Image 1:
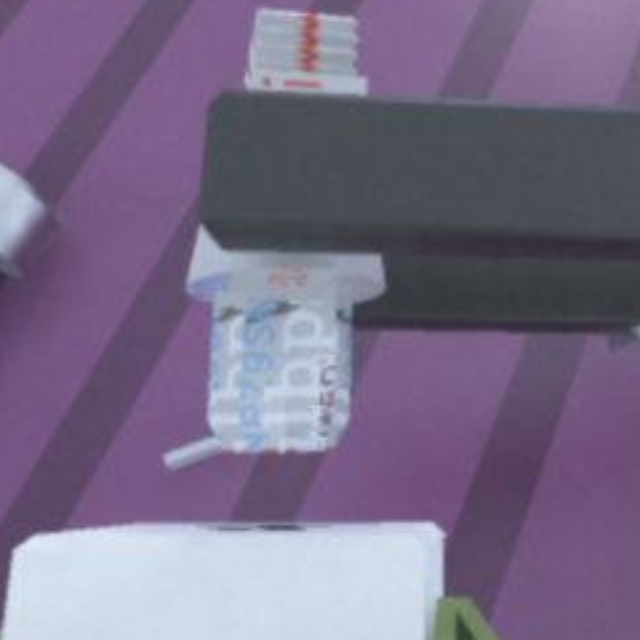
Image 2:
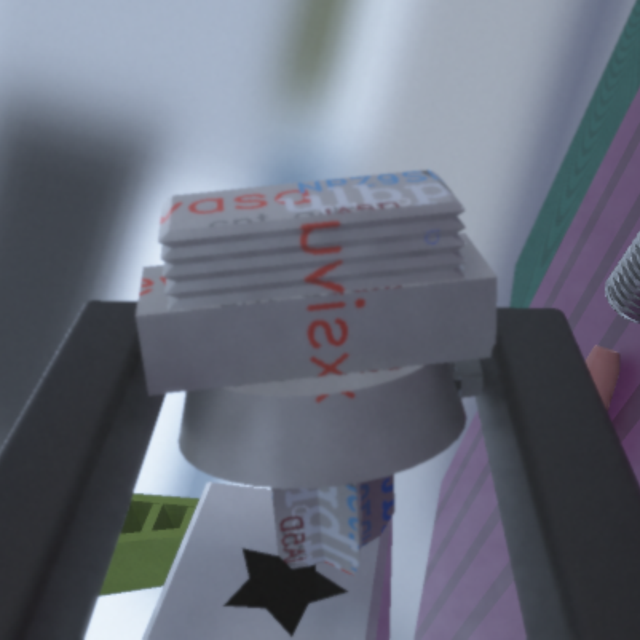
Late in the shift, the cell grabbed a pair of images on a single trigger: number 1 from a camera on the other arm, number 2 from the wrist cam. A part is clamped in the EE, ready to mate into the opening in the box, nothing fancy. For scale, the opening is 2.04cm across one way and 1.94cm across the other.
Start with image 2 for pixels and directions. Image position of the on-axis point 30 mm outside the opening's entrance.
(277, 433)

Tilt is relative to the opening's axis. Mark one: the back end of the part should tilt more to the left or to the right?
right

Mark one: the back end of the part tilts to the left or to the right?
left

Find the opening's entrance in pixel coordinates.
(284, 582)

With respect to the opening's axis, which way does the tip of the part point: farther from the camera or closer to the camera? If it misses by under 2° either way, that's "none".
none

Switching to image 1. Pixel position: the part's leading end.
(280, 451)

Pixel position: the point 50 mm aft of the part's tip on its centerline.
(292, 108)

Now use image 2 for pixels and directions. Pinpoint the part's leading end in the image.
(330, 541)

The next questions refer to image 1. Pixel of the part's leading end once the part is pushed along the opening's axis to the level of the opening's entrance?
(276, 525)

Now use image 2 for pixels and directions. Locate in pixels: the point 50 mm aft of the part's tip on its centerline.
(310, 253)

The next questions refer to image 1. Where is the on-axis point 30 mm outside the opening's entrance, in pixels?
(281, 295)

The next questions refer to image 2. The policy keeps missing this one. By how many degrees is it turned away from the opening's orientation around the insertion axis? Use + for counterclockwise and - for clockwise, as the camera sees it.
17°

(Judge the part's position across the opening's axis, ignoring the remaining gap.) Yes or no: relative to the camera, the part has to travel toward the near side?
No

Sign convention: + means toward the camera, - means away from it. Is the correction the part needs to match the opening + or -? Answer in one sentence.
The correction is -.

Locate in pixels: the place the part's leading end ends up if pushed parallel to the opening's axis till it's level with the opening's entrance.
(331, 587)

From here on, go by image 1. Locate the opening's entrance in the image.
(266, 527)
